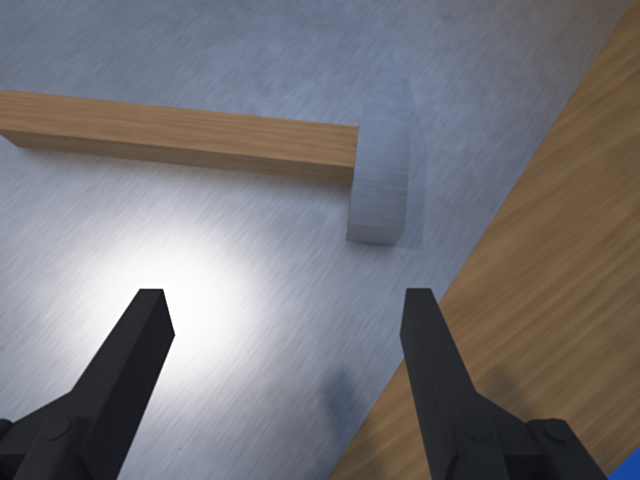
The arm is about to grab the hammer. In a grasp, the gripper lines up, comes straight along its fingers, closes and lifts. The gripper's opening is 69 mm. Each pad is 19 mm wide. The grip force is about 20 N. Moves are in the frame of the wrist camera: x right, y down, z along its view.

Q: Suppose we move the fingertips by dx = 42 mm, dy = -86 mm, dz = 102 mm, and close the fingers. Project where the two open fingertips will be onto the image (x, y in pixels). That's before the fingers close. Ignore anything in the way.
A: (315, 121) and (442, 121)

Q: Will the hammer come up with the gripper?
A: No

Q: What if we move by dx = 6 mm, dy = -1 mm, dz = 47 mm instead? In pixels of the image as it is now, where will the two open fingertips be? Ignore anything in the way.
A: (225, 289) and (393, 289)

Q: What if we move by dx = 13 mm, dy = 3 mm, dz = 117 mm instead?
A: (266, 283) and (385, 283)

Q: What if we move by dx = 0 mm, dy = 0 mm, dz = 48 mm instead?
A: (212, 292) and (379, 292)

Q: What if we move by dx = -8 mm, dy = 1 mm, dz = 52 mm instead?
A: (195, 292) and (358, 292)
